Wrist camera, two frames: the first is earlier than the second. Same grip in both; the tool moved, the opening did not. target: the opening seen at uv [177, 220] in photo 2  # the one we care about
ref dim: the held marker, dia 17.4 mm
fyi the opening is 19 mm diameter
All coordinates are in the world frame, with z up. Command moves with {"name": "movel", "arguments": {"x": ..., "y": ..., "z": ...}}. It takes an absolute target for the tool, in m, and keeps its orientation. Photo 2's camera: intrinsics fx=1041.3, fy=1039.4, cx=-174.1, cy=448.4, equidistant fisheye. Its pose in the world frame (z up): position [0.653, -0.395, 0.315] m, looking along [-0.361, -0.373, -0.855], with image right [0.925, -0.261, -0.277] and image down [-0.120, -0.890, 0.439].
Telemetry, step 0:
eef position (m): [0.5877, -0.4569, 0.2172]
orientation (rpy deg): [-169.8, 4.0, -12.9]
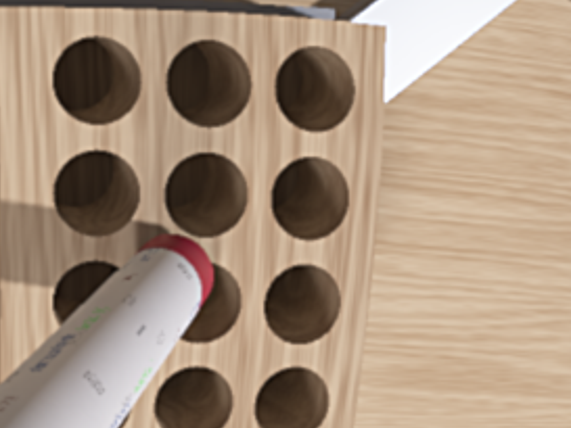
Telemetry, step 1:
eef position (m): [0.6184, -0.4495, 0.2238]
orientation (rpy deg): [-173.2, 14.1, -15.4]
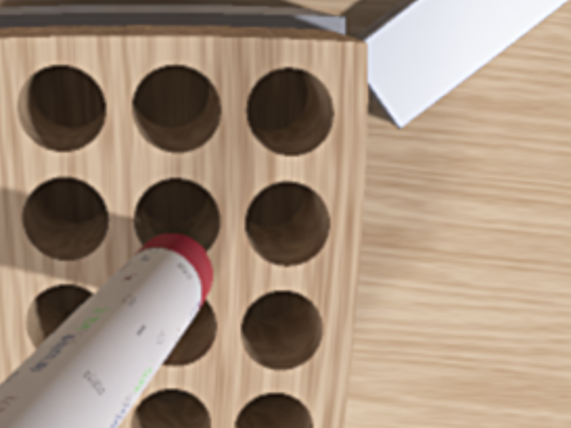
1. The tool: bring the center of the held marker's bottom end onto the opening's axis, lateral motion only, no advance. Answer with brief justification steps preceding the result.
Now at [0.6184, -0.4495, 0.2238]
Move by [0.0023, 0.0105, 0.0000]
x: 0.6184 + 0.0023 = 0.6207
y: -0.4495 + 0.0105 = -0.4390
z: 0.2238 + 0.0000 = 0.2238
Answer: {"name": "movel", "arguments": {"x": 0.6207, "y": -0.4390, "z": 0.2238}}
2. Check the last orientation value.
[-173.2, 14.1, -15.4]
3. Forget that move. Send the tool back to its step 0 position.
{"name": "movel", "arguments": {"x": 0.5877, "y": -0.4569, "z": 0.2172}}
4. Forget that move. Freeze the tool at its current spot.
{"name": "movel", "arguments": {"x": 0.6184, "y": -0.4495, "z": 0.2238}}
